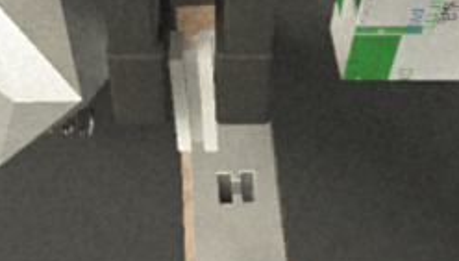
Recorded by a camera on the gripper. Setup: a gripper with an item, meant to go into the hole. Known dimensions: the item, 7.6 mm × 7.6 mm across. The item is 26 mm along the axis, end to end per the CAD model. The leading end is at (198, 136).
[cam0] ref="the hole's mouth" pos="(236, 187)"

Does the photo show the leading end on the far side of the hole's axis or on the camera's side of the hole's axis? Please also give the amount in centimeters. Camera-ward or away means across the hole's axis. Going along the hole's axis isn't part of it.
Camera's side, 0.3 cm
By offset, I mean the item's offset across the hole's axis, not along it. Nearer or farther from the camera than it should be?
nearer
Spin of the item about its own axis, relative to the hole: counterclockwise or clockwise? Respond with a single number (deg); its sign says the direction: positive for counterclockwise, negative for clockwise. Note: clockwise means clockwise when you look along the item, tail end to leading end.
-3.2
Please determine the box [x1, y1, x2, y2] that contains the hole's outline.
[217, 171, 256, 203]
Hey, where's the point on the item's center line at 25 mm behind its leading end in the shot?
(191, 47)
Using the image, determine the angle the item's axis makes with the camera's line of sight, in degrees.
40.4 degrees
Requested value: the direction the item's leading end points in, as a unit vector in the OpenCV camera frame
[0.04, 0.67, 0.74]
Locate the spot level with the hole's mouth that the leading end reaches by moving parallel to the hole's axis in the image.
(202, 200)
